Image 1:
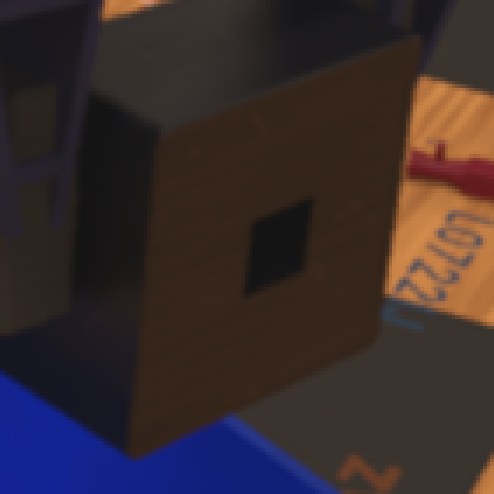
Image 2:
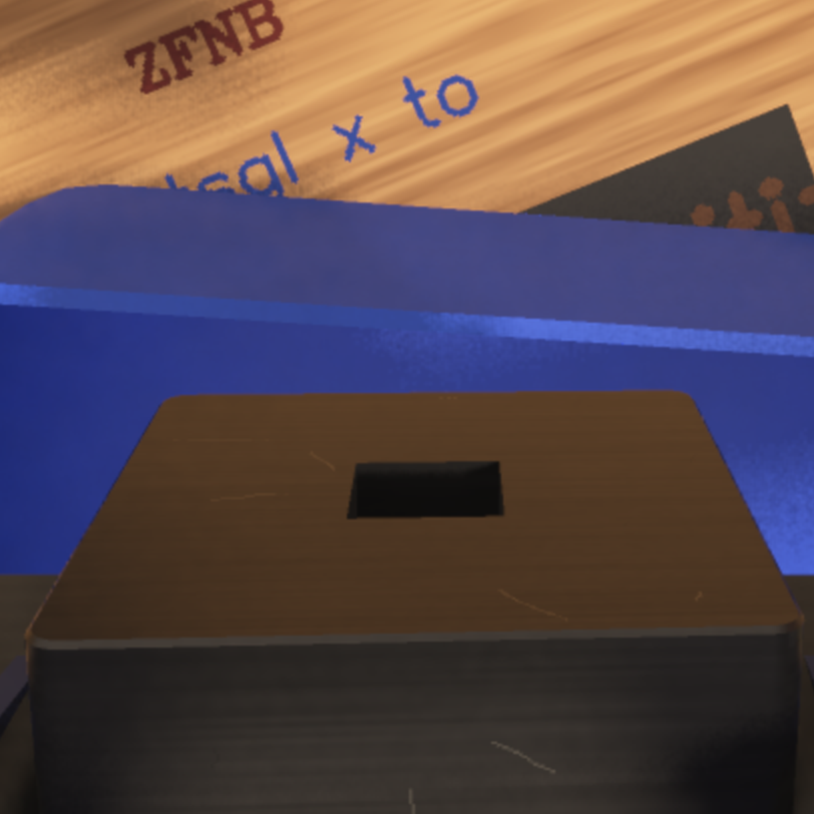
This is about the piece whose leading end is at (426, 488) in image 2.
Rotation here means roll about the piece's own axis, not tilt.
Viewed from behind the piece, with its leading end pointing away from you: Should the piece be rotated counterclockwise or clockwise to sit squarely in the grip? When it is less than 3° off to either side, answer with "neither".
Counterclockwise
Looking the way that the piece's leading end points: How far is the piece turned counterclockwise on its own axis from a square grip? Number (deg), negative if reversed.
-4
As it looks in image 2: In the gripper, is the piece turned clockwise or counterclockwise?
Counterclockwise
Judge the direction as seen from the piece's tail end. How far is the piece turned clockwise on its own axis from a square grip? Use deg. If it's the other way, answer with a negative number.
4
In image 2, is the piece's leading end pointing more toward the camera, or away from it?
Toward
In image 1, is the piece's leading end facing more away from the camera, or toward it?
Toward
